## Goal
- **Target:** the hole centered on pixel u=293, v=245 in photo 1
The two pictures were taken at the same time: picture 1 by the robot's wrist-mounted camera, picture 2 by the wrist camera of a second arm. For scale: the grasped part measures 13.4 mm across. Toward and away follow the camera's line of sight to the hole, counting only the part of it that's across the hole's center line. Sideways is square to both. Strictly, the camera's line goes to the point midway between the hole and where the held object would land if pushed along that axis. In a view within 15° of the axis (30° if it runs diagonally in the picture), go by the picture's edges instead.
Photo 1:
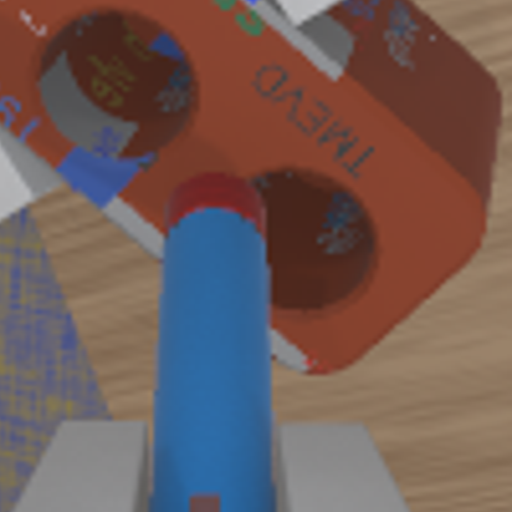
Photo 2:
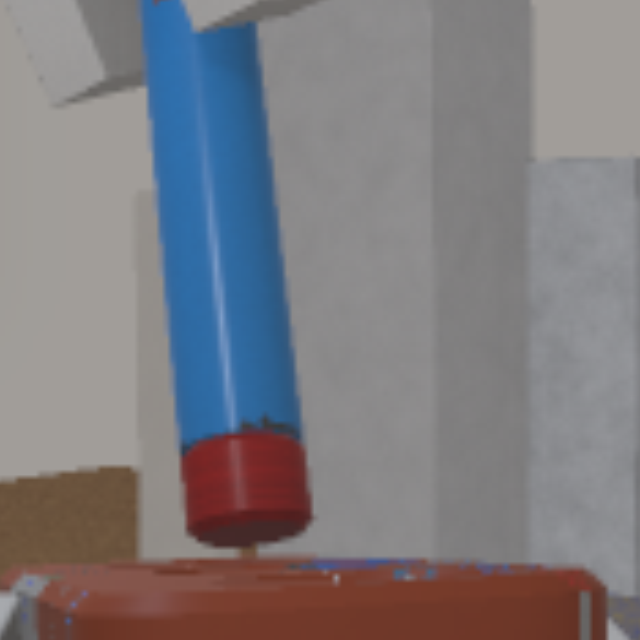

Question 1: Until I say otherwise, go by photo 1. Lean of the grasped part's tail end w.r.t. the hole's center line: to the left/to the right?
Right
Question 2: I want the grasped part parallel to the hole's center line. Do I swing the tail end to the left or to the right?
Left
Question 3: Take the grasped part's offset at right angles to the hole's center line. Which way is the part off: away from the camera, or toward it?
toward
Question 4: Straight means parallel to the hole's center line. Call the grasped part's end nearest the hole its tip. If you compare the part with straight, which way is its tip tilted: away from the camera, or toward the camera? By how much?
Toward the camera, 4 degrees
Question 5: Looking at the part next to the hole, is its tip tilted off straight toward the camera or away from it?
Its tip is tilted off toward the camera.
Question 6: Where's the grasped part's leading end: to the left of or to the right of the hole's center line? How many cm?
Left, 1.2 cm
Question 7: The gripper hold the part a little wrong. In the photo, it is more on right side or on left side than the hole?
Left side
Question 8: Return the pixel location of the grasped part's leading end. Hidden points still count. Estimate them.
(214, 210)
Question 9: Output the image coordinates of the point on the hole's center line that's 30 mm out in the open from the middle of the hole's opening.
(253, 352)
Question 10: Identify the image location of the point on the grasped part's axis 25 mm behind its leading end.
(213, 324)
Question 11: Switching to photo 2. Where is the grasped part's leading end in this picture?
(251, 534)
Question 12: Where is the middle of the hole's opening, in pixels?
(210, 561)
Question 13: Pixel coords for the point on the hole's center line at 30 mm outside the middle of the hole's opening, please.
(200, 295)
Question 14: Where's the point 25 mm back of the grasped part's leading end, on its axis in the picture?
(228, 313)
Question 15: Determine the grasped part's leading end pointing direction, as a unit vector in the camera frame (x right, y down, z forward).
[0.11, 0.95, -0.28]
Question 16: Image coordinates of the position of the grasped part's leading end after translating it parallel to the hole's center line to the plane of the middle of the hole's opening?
(252, 562)
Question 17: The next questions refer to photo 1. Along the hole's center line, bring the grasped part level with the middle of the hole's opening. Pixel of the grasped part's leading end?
(219, 201)
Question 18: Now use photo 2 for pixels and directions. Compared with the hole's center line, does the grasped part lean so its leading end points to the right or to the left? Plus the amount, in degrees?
Right, 3 deg
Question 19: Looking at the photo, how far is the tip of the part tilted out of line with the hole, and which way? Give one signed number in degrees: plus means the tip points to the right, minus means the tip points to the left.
3°
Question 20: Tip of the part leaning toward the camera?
Yes
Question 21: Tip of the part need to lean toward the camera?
No
